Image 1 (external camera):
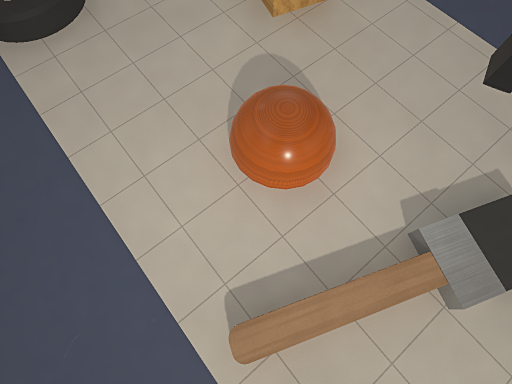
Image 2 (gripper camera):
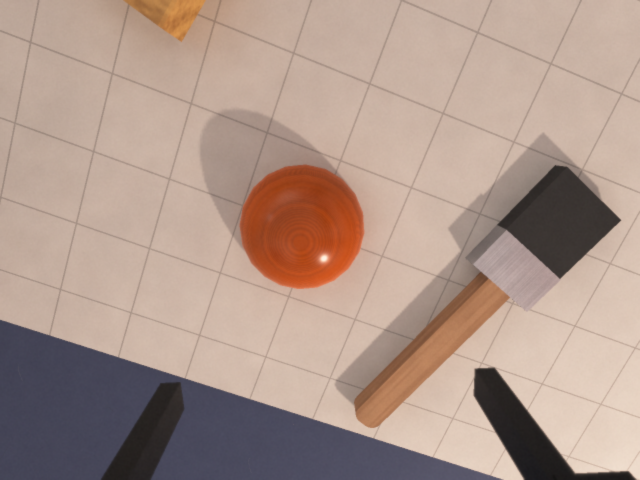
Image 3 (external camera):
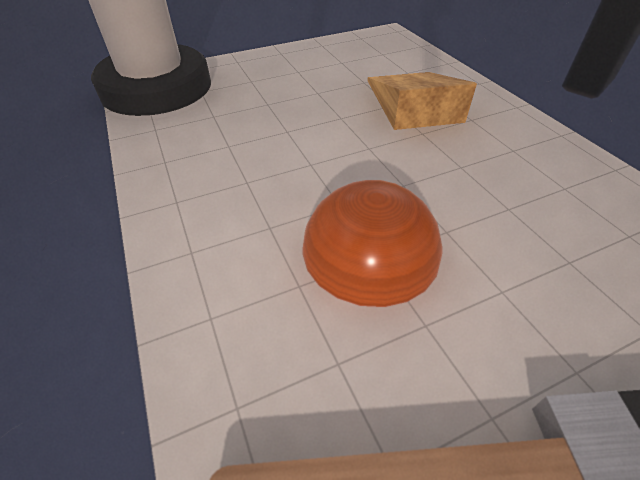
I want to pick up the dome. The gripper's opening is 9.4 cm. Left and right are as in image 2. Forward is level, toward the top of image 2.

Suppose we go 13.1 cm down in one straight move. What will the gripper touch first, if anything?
The table
